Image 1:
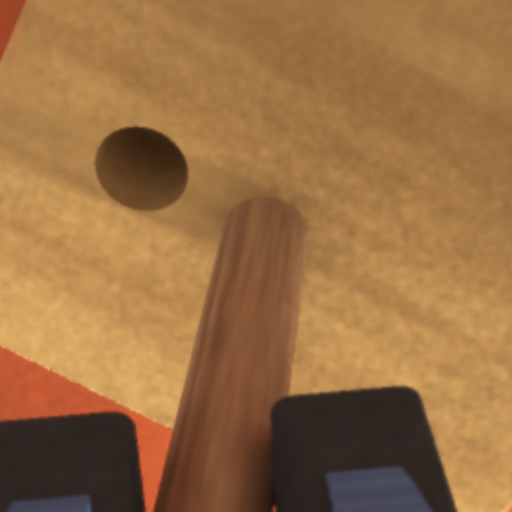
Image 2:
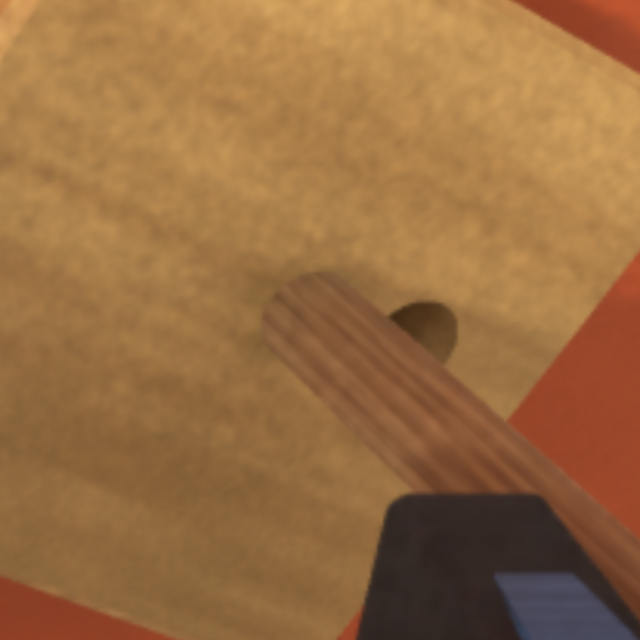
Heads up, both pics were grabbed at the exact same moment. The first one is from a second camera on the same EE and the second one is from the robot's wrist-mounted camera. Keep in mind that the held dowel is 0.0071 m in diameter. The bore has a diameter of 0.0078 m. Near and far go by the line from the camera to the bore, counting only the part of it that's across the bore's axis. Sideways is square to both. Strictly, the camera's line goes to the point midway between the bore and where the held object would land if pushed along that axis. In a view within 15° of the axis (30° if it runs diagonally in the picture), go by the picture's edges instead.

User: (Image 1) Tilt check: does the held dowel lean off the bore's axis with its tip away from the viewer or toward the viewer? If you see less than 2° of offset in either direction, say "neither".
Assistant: neither
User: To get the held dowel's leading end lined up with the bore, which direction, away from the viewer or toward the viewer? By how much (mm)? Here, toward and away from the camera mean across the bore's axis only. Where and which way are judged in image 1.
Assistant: Toward, 1.0 mm
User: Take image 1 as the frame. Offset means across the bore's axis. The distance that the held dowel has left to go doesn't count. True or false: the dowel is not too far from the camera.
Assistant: False
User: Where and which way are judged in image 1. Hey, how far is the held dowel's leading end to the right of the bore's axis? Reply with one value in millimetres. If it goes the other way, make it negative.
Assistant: 11.3
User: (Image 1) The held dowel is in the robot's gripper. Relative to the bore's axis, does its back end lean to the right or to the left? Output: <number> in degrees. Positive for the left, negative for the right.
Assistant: -2
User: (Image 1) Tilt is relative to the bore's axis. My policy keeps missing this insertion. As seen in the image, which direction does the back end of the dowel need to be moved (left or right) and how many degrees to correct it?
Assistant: Left, 2 degrees
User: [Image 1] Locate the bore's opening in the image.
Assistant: (141, 169)
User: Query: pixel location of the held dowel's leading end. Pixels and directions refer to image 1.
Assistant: (265, 234)
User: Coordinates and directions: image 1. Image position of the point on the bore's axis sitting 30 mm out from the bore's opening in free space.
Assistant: (34, 402)
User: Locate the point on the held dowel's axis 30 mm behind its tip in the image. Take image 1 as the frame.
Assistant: (218, 487)
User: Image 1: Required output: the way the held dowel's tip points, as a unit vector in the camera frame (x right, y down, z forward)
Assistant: [0.10, -0.54, 0.83]
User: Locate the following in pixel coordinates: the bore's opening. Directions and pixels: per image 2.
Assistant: (410, 347)
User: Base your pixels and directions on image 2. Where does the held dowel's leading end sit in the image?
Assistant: (307, 315)
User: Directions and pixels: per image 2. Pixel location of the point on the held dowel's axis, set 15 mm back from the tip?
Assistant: (438, 437)
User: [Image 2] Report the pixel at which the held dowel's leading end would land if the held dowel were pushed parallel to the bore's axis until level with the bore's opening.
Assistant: (296, 305)
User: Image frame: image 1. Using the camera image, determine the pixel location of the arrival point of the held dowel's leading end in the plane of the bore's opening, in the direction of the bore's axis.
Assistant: (267, 226)
